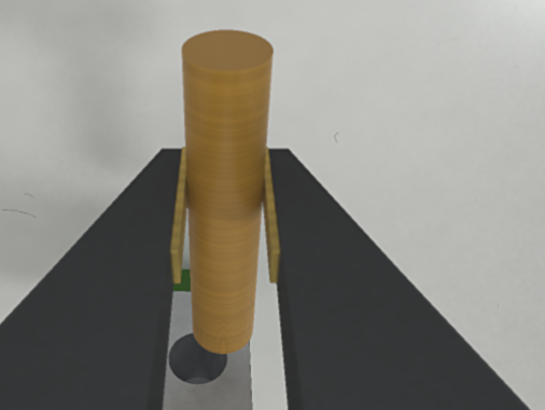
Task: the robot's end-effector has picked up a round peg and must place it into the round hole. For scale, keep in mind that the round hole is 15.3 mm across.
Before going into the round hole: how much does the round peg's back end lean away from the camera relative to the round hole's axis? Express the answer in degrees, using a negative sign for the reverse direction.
-2.2
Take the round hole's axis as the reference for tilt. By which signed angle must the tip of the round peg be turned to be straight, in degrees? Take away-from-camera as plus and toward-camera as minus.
-2.2°
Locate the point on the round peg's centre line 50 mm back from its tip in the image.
[225, 167]
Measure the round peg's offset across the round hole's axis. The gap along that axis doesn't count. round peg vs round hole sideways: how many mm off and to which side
6 mm, right
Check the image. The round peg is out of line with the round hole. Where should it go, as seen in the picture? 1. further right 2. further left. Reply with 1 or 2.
2
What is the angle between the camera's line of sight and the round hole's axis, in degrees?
34.7 degrees
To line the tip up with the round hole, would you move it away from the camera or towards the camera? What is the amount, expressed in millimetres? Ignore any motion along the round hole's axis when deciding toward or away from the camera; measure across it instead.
0 mm
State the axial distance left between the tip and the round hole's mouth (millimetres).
12 mm
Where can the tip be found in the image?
[222, 326]
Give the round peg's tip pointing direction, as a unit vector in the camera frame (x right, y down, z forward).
[-0.01, 0.80, 0.61]
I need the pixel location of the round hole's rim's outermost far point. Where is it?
[199, 332]
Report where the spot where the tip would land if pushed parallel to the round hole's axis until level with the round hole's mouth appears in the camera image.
[221, 356]
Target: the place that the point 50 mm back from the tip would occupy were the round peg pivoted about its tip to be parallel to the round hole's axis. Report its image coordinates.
[230, 161]
